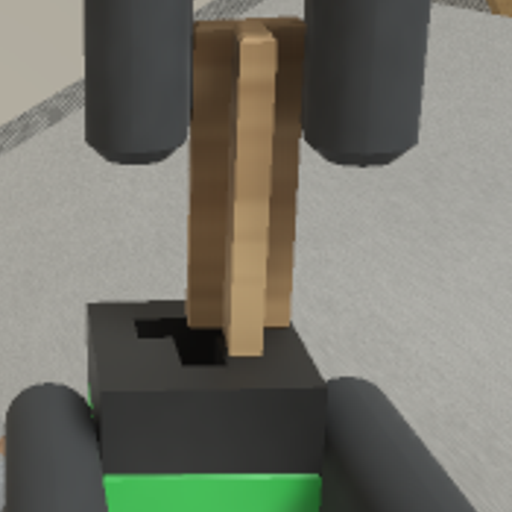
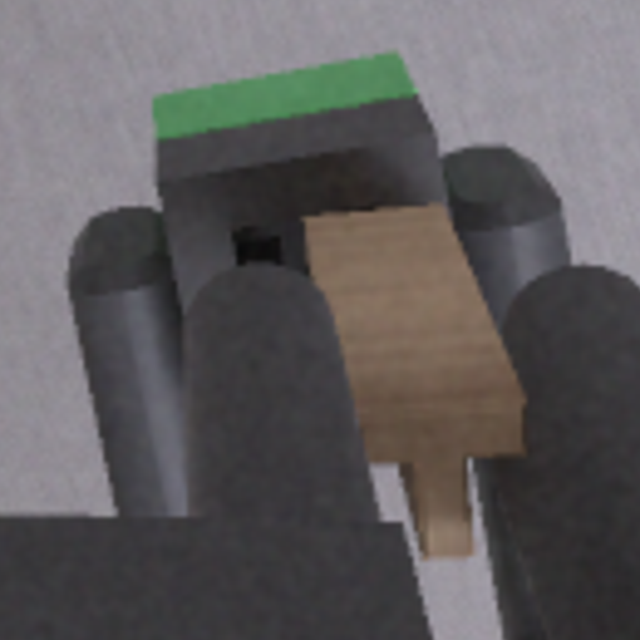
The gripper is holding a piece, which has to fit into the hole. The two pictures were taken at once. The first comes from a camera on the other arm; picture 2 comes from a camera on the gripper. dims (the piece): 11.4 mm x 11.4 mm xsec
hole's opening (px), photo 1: [195, 340]
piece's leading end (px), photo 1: [240, 336]
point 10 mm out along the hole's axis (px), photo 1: [197, 260]
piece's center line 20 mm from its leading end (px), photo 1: [246, 170]
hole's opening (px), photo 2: [318, 285]
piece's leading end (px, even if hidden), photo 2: [377, 270]
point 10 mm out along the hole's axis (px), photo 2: [329, 336]
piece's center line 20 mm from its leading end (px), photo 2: [411, 380]
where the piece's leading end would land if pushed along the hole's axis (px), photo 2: [377, 270]
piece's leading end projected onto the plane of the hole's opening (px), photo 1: [240, 338]
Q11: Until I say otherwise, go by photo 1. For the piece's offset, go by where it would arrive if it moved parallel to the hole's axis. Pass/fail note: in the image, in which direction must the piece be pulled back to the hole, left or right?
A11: Left
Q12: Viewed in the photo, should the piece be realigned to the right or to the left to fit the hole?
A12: Left
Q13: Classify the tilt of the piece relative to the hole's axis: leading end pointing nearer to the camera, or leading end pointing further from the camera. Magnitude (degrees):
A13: 0°
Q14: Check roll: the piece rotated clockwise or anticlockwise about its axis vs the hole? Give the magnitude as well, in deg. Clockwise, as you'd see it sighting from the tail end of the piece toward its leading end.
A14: 5° clockwise
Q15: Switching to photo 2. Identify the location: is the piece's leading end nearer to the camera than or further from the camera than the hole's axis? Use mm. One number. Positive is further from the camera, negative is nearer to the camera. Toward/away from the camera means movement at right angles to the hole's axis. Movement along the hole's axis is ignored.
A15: -0.1
